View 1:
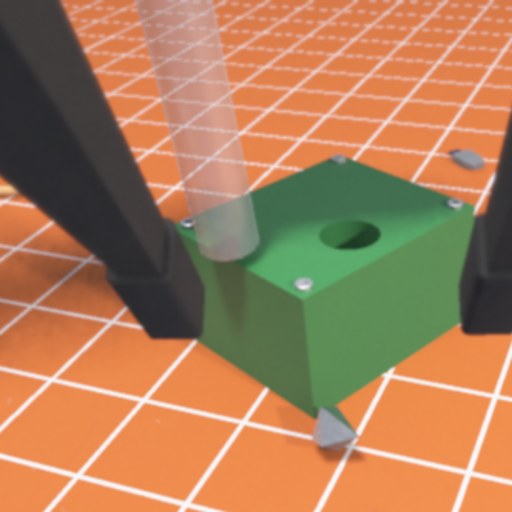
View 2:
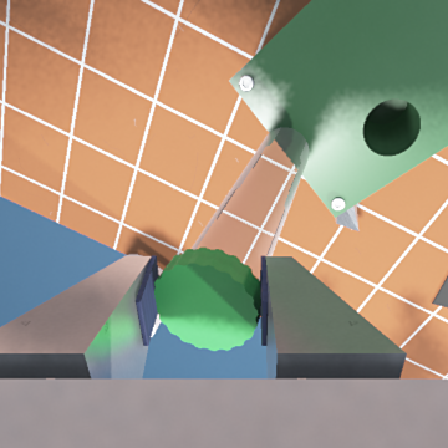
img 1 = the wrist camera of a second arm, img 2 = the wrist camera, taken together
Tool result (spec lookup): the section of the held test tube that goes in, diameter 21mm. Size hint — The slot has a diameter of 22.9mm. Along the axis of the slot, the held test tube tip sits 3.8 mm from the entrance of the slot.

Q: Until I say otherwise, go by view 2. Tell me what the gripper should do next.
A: Swing the held test tube's rear end 3° to the right, pivoting on its tip. Shift the held test tube 43.3 mm to the right and 9.6 mm nearer to the camera. Then push it straight in.
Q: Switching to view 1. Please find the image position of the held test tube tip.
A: [230, 247]
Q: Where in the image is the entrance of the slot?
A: [349, 234]
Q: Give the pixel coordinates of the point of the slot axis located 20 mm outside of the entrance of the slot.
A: [347, 183]
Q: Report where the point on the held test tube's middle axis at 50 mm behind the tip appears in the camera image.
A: [198, 104]
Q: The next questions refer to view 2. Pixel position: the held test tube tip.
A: [285, 151]
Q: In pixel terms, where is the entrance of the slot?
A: [391, 128]
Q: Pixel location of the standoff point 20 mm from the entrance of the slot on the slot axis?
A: [395, 143]
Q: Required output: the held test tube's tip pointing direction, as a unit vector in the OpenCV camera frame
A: [0.24, -0.59, 0.77]
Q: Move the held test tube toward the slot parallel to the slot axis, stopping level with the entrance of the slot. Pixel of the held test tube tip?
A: [286, 148]
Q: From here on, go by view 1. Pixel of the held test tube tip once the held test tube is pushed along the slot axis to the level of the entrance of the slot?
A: [231, 256]
